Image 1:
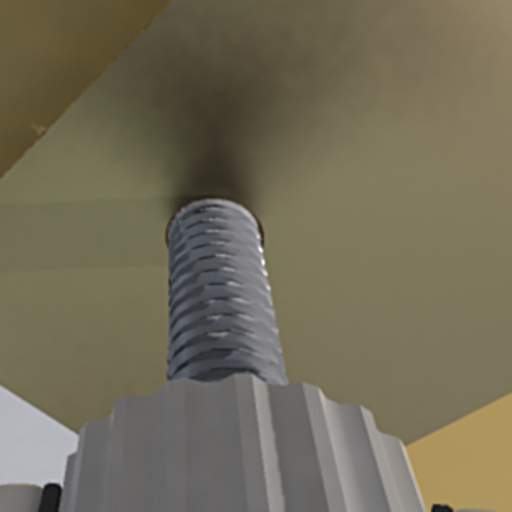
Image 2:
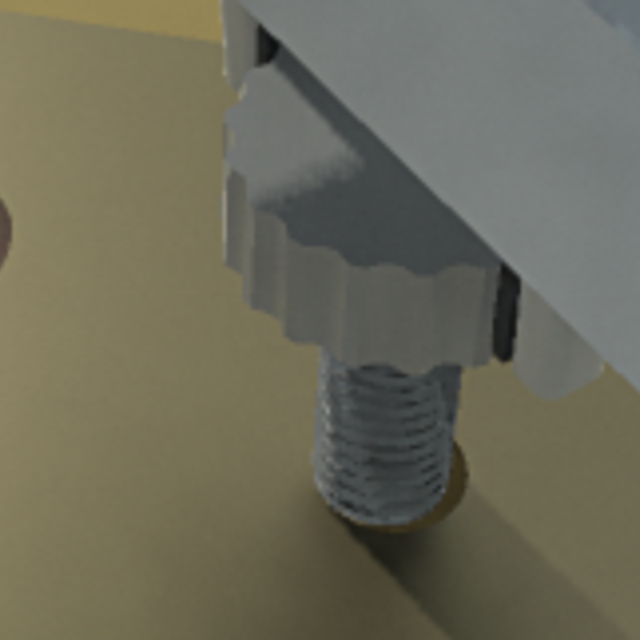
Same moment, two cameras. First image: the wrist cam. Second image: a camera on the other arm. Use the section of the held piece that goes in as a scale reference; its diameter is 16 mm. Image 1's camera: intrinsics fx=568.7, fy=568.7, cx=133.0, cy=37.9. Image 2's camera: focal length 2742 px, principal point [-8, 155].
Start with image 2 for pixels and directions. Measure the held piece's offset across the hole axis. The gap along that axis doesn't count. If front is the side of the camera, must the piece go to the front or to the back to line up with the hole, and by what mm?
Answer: To the back, 1.2 mm.
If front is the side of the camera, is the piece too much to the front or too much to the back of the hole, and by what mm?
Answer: Too much to the front, 1.2 mm.
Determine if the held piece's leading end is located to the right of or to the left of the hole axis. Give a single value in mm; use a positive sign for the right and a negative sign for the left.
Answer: -1.3
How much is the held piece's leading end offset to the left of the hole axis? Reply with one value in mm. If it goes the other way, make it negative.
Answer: +1.3
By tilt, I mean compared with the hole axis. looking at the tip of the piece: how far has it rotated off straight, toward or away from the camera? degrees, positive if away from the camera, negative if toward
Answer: -2°
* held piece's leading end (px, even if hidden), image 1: [213, 231]
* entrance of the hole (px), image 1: [214, 238]
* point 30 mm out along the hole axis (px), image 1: [221, 404]
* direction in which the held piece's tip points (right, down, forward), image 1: [0.07, -0.42, 0.91]
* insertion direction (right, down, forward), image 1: [0.10, -0.40, 0.91]
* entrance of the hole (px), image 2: [391, 470]
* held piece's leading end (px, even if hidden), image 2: [379, 475]
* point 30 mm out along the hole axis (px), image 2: [408, 301]
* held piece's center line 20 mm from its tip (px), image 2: [390, 360]
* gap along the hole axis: 0.4 mm
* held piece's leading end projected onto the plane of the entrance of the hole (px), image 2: [379, 477]
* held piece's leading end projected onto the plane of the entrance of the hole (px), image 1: [213, 230]
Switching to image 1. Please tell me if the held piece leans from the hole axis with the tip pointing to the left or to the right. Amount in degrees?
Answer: 2 degrees left
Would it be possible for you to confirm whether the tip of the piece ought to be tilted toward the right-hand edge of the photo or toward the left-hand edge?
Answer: It ought to be tilted toward the right-hand edge.
